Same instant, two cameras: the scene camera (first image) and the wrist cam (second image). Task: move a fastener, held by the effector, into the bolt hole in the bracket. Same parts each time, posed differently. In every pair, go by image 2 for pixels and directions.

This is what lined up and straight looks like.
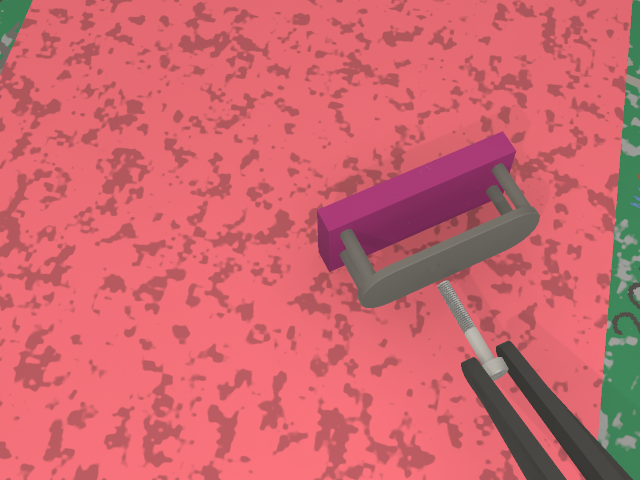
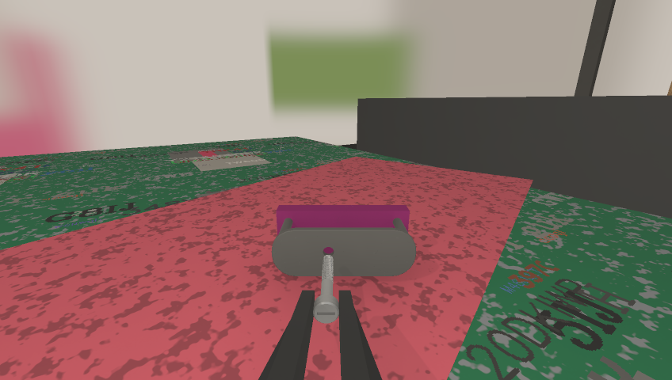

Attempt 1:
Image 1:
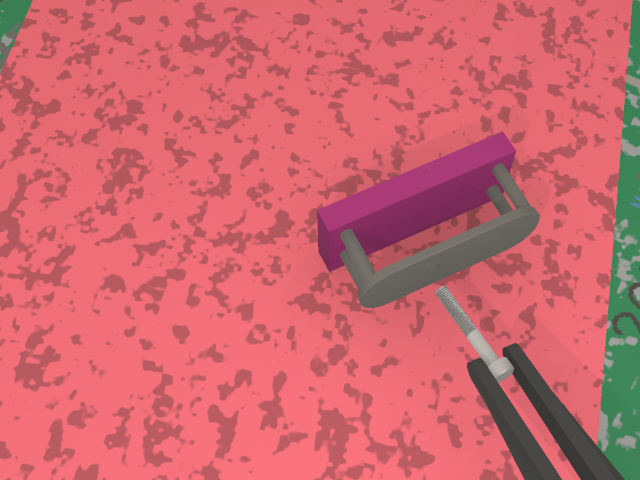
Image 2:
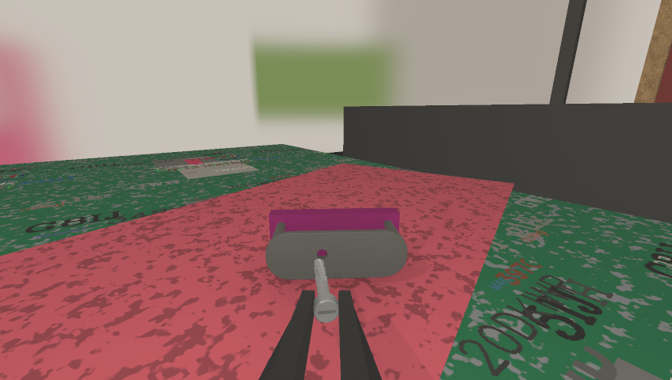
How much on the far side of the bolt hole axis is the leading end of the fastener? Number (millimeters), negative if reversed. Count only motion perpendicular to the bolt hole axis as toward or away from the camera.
0.1
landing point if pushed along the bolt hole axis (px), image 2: (318, 254)
